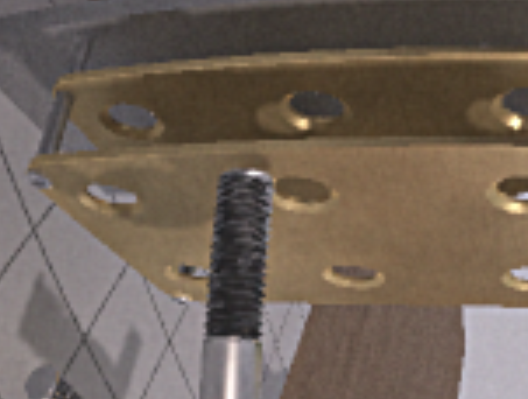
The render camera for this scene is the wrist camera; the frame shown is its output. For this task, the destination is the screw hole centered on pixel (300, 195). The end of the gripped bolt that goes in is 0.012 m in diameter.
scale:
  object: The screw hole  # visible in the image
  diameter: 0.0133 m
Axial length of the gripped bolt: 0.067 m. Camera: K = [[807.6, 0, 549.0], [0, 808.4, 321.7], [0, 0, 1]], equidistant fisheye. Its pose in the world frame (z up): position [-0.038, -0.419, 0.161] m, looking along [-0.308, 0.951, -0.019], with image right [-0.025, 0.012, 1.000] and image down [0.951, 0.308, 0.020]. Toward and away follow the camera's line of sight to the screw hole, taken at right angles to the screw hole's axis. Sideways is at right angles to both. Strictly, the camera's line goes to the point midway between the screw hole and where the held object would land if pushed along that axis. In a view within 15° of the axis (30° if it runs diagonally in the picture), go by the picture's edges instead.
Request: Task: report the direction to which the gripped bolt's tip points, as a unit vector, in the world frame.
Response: [-0.99, -0.12, -0.02]
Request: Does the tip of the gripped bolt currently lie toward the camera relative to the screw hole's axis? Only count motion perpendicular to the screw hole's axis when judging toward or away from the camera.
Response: yes
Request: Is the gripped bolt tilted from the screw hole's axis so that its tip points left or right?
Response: left
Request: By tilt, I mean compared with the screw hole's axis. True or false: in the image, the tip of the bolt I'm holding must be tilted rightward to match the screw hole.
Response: True
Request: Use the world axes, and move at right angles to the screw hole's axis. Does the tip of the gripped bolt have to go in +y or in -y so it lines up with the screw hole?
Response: +y
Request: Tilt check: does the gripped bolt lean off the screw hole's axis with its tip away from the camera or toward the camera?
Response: toward
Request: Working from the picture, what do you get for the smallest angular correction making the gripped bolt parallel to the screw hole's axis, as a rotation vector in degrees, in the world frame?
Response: [0, 1, -7]
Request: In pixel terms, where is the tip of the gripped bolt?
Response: [247, 178]
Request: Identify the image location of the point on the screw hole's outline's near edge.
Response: [304, 182]
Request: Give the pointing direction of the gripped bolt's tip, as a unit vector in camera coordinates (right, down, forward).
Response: [0.00, -0.98, 0.19]
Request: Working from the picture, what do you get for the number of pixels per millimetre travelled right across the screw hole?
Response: 4.5
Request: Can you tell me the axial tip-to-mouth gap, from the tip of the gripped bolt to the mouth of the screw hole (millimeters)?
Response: 4
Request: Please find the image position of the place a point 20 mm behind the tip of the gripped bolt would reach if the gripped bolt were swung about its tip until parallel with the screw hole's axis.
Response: [230, 271]
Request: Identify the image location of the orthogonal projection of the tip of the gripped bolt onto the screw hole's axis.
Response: [298, 213]
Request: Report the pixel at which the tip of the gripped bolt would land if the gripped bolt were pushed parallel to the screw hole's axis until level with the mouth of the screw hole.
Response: [251, 159]
